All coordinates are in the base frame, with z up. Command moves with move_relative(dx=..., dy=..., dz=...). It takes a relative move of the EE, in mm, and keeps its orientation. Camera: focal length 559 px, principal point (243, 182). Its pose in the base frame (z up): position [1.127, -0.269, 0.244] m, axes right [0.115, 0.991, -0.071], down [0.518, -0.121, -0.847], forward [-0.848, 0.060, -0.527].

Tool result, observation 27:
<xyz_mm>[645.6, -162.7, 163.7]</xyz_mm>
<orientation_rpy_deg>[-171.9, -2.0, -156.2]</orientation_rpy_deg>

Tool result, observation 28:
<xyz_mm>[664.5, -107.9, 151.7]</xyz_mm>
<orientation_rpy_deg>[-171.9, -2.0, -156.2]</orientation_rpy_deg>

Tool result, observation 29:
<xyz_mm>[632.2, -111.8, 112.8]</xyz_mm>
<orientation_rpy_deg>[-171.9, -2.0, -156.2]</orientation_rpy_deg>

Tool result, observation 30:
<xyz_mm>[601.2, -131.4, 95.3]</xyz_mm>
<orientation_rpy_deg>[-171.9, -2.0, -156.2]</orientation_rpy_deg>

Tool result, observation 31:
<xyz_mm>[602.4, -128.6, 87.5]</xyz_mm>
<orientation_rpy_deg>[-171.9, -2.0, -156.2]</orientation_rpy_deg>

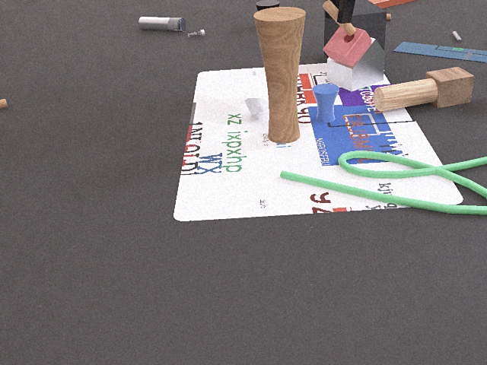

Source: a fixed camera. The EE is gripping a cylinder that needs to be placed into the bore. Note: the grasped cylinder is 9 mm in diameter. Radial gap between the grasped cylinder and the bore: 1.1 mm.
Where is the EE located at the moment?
[602.4, -128.6, 87.5]
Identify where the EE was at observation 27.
[645.6, -162.7, 163.7]
